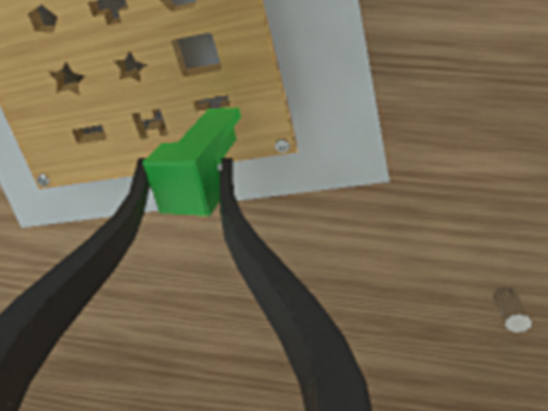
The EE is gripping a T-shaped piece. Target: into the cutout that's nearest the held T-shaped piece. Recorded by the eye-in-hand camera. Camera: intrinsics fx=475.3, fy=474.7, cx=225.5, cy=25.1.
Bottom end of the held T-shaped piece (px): (228, 123)
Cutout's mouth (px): (214, 114)
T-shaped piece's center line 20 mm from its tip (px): (207, 149)
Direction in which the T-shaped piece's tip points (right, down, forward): [0.38, -0.29, 0.88]
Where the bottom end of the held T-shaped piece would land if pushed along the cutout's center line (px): (230, 112)
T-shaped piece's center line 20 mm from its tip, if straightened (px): (221, 153)
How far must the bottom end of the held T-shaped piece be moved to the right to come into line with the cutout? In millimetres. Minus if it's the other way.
-6.2
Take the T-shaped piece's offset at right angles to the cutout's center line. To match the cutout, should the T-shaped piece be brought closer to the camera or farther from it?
Farther
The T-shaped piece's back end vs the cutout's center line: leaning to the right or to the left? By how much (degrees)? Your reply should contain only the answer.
15.6° left
